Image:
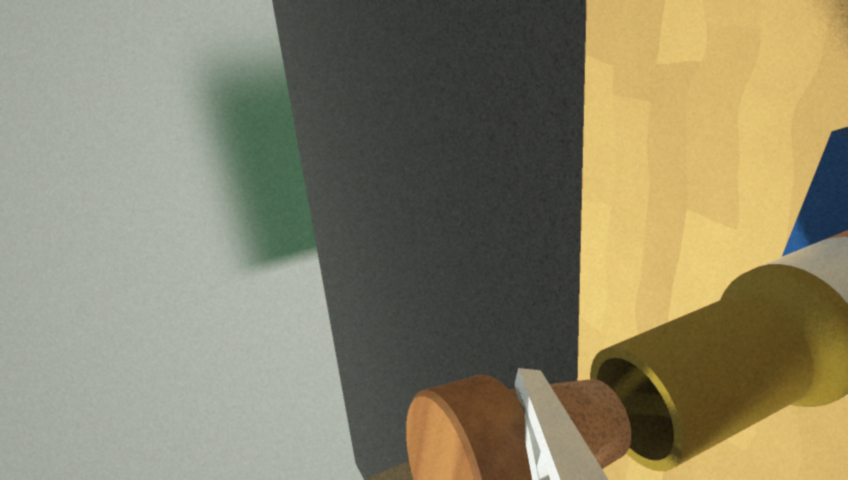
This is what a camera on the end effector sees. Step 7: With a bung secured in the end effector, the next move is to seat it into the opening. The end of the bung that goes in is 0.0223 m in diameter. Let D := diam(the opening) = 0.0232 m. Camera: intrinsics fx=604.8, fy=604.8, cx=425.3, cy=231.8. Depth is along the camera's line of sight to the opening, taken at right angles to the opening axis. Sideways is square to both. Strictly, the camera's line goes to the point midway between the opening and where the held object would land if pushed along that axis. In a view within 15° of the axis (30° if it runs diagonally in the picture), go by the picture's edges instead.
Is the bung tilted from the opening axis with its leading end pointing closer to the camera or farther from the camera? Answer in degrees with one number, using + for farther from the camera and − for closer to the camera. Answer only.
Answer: 6
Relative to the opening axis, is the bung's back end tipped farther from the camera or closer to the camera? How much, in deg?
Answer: 6° closer
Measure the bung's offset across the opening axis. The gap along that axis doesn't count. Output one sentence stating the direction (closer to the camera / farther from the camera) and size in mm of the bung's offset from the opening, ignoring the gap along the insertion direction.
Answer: The bung is 0.7 mm farther from the camera.
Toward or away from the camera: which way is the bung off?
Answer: Away from the camera
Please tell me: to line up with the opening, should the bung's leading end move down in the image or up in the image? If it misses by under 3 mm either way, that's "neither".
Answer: neither
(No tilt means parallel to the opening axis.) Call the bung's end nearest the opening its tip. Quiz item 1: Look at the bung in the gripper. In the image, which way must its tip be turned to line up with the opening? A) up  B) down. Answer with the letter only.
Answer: A
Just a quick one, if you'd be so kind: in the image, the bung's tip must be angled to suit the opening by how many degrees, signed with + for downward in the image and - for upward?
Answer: -5°
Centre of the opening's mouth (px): (632, 408)
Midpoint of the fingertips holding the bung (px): (514, 437)
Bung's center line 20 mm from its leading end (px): (525, 444)
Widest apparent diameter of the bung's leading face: 84 px
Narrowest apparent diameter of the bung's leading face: 47 px
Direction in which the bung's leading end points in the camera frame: [0.89, -0.13, 0.43]
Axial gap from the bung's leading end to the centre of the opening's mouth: 7.7 mm
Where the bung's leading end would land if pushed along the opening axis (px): (628, 405)
